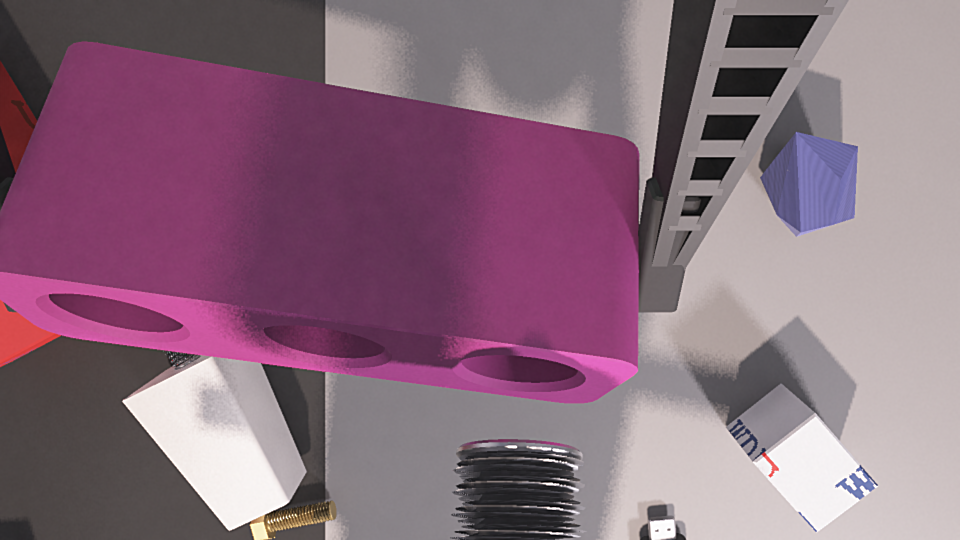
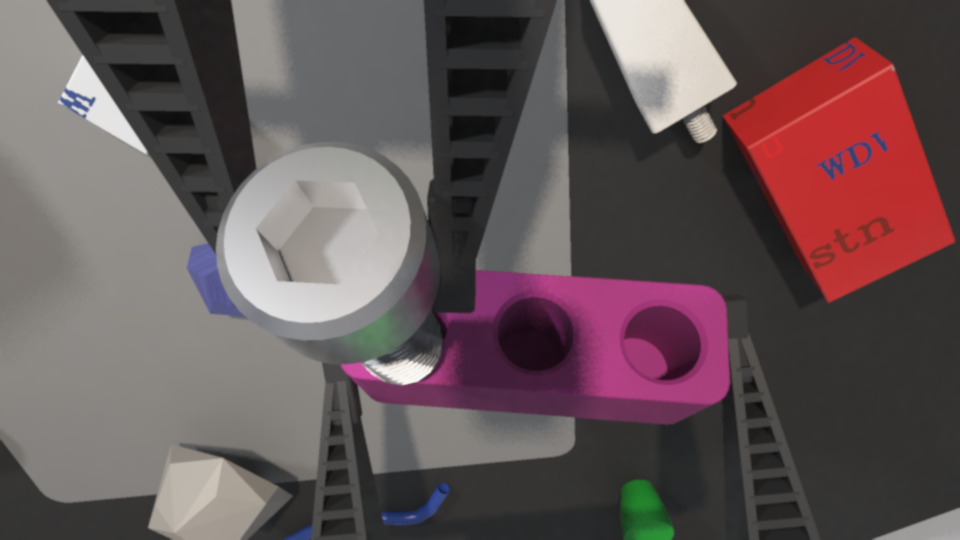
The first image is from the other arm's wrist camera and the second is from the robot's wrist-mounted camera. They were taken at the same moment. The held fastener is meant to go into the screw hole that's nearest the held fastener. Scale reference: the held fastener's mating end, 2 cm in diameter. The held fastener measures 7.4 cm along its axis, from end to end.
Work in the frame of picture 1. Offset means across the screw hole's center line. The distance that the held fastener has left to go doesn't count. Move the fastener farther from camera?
Yes

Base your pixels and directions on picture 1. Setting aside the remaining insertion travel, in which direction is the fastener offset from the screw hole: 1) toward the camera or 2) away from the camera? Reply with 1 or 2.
1
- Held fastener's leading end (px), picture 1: [518, 449]
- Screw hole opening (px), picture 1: [518, 375]
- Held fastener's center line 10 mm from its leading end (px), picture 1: [517, 519]
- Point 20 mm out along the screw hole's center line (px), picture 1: [509, 495]
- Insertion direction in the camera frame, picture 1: [0.09, -0.91, 0.40]
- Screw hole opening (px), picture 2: [409, 323]
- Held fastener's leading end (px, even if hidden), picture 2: [403, 345]
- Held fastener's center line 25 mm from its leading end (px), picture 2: [382, 318]
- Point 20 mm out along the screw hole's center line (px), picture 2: [400, 301]
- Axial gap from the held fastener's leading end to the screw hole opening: 14 mm
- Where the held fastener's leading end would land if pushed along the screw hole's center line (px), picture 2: [409, 357]
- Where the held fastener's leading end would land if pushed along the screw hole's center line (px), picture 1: [525, 360]
